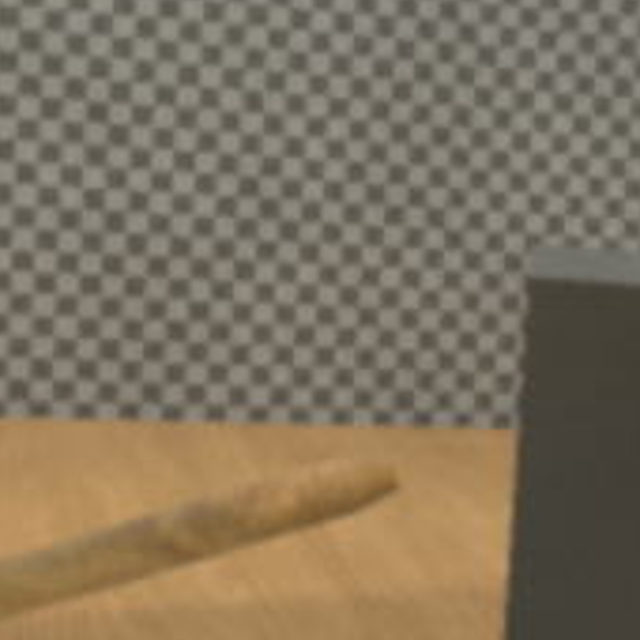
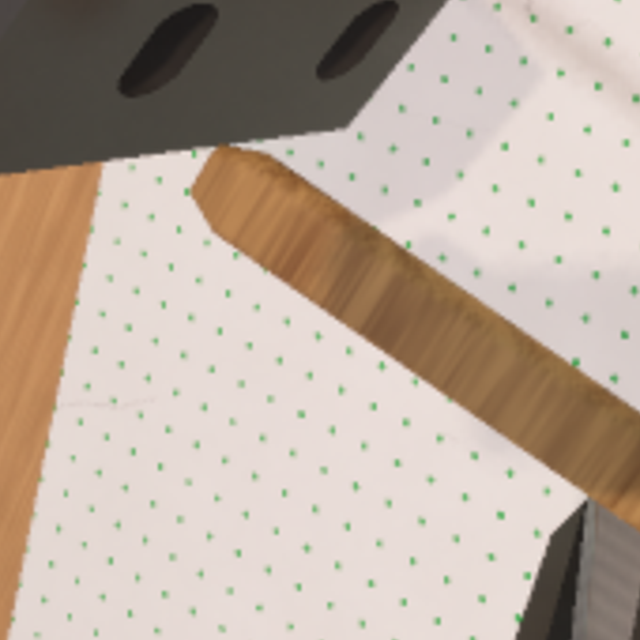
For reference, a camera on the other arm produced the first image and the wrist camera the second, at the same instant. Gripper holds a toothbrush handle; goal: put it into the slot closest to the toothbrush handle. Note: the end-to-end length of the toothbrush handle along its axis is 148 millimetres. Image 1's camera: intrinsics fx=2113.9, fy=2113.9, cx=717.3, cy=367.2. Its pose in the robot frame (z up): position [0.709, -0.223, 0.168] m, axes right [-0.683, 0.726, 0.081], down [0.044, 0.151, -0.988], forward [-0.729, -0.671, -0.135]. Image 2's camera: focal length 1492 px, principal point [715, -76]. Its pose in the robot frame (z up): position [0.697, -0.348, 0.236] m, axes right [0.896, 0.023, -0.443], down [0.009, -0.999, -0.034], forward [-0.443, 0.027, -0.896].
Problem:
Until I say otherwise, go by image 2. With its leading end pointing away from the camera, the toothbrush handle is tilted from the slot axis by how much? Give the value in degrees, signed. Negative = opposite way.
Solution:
-12
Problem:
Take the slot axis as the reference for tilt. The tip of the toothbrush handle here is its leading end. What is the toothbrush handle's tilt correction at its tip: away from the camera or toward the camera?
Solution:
The tip needs 12° away from the camera.
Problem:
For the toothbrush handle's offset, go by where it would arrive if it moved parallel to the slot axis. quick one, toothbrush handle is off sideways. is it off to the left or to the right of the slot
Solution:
to the left
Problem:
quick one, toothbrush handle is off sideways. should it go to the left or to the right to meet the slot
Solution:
to the right
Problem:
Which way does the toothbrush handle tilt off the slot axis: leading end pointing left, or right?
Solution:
Left
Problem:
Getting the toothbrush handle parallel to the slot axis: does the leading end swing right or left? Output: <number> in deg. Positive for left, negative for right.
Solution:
-18
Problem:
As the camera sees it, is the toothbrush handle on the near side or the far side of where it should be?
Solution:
the far side
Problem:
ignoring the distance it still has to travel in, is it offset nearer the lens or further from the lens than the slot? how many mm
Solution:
further from the lens, 3.5 mm
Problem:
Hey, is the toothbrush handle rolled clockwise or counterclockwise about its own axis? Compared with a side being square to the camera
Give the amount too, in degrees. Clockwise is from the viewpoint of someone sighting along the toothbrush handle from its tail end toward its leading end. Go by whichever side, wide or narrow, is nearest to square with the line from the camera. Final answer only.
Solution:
Counterclockwise, 32°
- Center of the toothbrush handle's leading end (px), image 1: [393, 471]
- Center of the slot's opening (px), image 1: [514, 483]
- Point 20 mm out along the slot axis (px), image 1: [281, 468]
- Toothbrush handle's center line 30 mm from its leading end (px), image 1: [57, 573]
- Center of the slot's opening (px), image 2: [168, 50]
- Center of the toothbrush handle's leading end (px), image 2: [205, 168]
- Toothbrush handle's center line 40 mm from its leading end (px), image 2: [557, 414]
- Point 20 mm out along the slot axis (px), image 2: [283, 207]
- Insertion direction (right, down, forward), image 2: [-0.65, -0.68, 0.35]
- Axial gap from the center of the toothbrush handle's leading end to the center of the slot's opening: 10.7 mm
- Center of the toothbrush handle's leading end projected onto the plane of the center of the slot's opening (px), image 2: [146, 86]
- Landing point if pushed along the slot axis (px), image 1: [514, 479]
